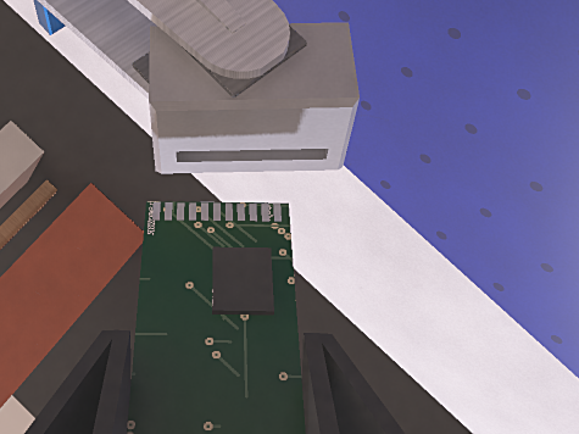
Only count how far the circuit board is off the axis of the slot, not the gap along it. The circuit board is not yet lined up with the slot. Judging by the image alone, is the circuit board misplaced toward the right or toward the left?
Toward the left

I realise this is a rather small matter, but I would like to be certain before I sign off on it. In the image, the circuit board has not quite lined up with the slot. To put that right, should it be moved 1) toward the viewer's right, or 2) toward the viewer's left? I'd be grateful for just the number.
1

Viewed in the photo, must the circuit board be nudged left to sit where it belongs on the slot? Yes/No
No

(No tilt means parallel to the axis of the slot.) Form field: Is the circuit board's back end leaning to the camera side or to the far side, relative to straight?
The back end leans 14° to the camera side.

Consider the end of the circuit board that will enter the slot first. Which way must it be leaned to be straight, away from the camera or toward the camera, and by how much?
Toward the camera, 14°

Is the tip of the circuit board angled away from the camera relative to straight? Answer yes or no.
yes
